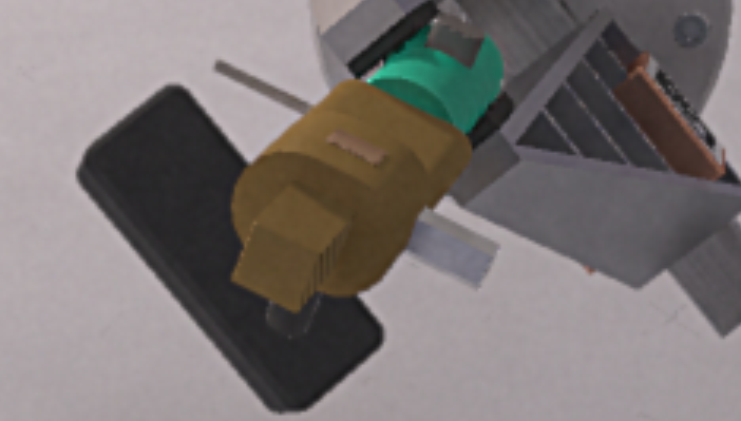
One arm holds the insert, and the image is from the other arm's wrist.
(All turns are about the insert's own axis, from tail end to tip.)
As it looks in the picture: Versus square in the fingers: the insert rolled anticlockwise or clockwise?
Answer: anticlockwise
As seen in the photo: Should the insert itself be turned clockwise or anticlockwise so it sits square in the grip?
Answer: clockwise
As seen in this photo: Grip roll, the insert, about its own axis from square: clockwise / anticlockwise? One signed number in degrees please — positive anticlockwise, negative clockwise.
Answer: 26
